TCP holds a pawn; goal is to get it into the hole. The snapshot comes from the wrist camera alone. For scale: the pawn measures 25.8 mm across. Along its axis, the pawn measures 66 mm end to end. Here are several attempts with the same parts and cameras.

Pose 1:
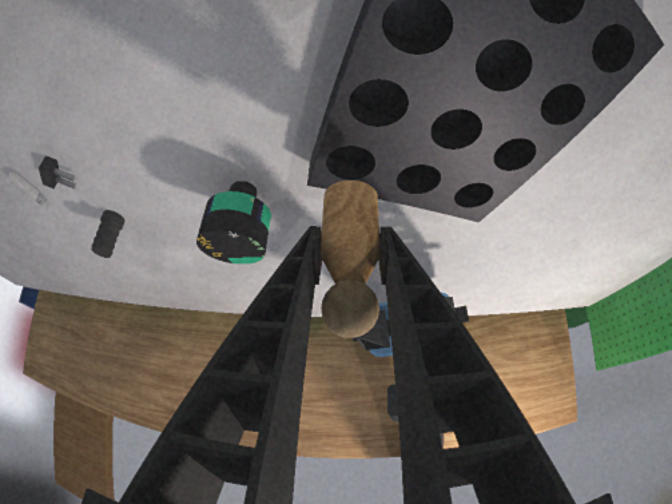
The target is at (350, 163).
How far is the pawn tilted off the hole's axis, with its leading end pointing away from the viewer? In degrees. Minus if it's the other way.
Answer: 0.0
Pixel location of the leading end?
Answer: (350, 196)

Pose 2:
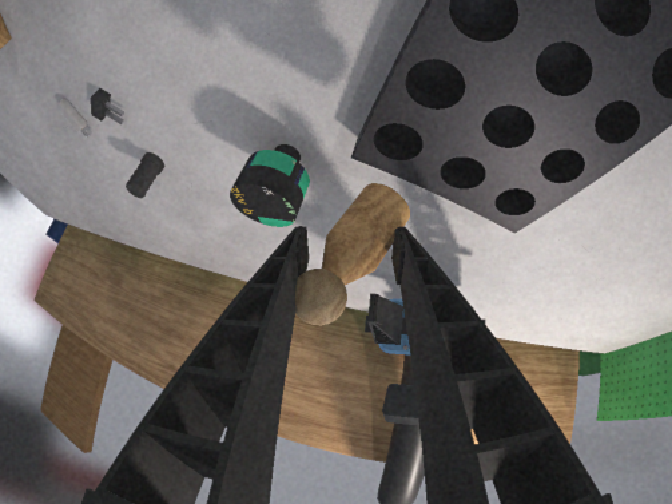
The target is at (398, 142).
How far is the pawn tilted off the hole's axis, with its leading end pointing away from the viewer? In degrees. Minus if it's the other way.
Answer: -0.8
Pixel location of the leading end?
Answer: (386, 203)

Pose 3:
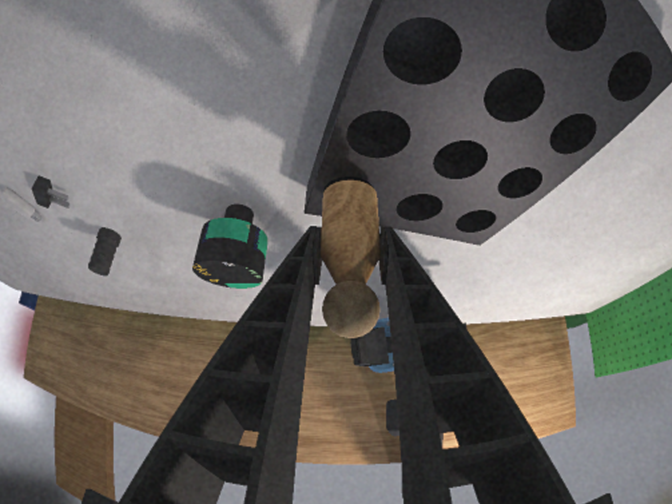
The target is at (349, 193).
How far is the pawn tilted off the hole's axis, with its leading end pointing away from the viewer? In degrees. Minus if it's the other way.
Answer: -0.9
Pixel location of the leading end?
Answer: (350, 196)

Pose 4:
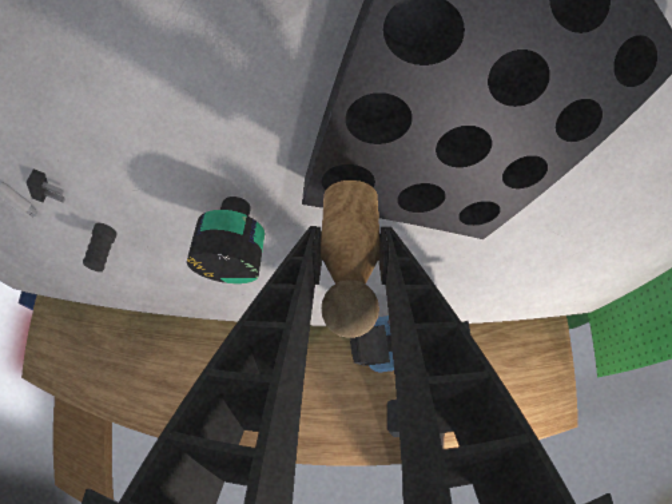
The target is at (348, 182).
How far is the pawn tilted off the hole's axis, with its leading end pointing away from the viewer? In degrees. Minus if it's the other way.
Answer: 0.0
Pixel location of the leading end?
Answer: (350, 196)

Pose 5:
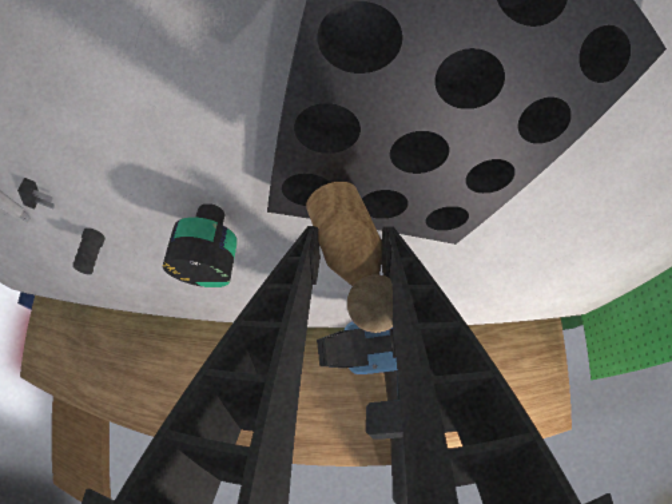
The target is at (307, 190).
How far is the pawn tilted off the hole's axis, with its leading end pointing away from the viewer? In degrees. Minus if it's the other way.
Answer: 4.1
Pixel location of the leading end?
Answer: (332, 199)

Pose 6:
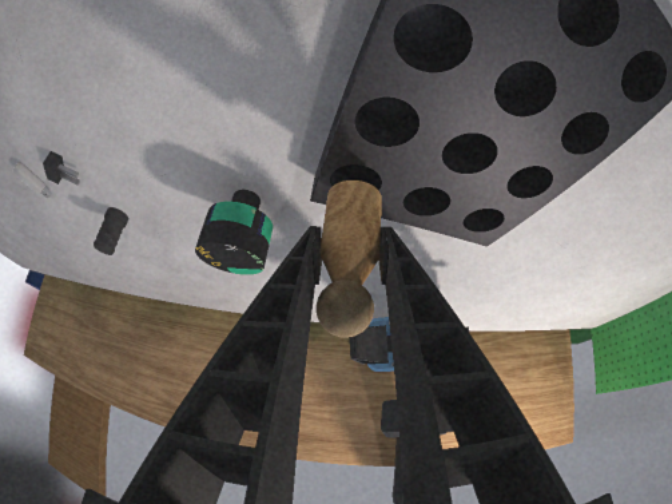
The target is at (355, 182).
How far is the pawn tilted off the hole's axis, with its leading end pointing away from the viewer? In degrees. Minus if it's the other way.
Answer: -0.2
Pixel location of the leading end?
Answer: (354, 196)

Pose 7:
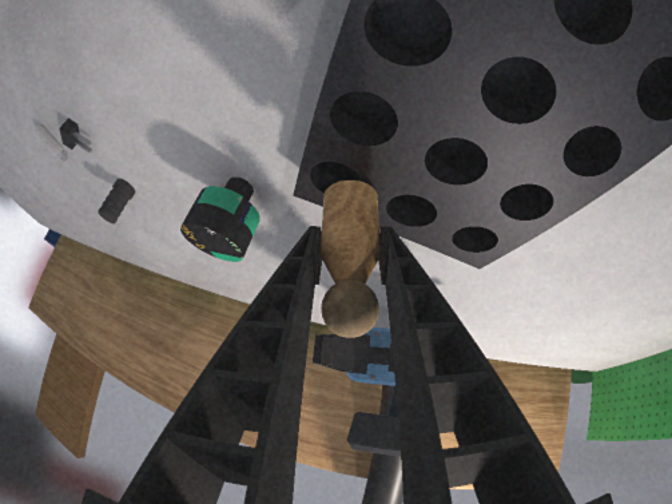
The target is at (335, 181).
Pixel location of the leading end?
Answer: (350, 196)

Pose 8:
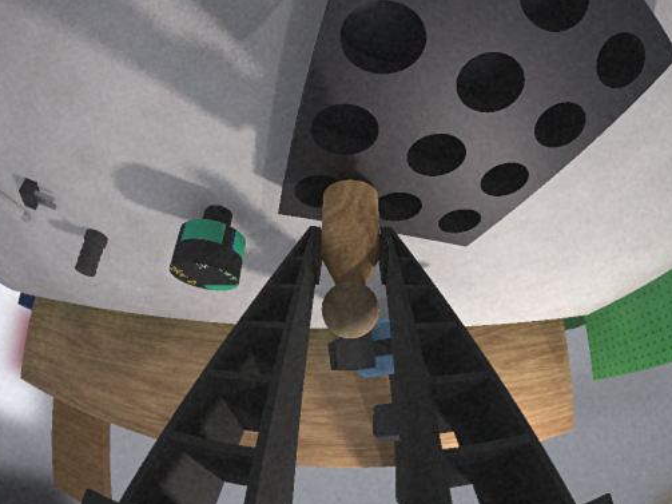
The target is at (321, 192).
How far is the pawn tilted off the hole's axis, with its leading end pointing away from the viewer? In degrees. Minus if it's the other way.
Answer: -2.0
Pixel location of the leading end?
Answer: (350, 195)
